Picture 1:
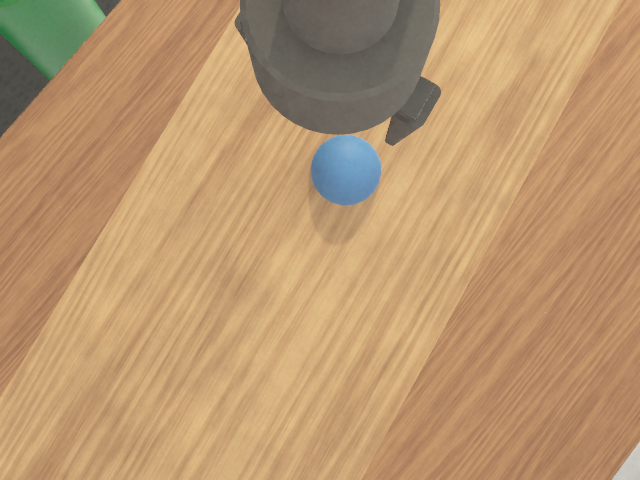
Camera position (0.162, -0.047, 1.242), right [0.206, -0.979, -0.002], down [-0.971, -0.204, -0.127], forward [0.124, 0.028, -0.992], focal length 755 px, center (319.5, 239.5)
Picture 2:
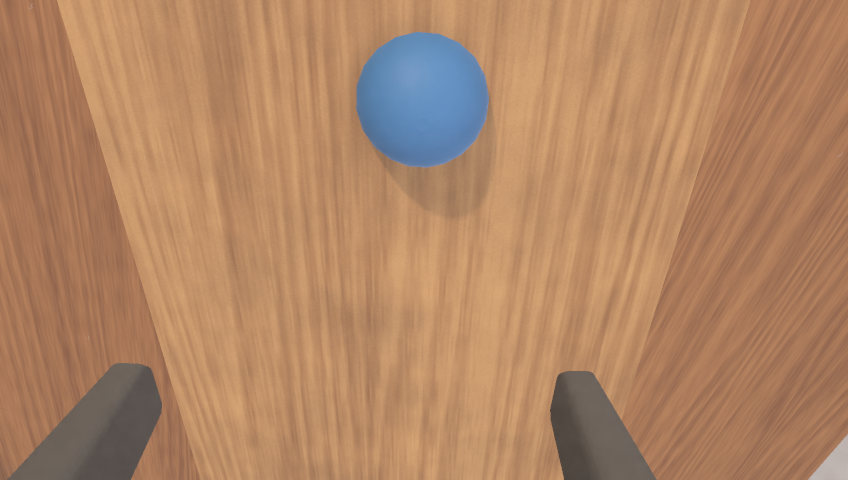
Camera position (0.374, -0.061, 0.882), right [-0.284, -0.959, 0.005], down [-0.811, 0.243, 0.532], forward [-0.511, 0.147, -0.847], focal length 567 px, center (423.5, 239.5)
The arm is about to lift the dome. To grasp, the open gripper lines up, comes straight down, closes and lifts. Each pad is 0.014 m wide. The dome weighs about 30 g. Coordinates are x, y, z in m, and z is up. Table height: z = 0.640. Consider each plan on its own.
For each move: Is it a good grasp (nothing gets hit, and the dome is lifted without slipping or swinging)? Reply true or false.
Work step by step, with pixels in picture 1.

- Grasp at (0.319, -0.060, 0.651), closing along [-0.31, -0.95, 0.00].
Open fingertips: (336, 123) and (417, 169)
Their height above the table: 0.011 m
Way in: clear.
The fingers overlap it by 0.009 m from their tips.
They only catch its edge, so the first finger pushes it aside.
Answer: false

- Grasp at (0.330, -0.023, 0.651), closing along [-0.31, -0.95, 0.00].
Open fingertips: (294, 101) and (375, 147)
Their height above the table: 0.011 m
Way in: a finger hits the dome at (372, 152).
Answer: false
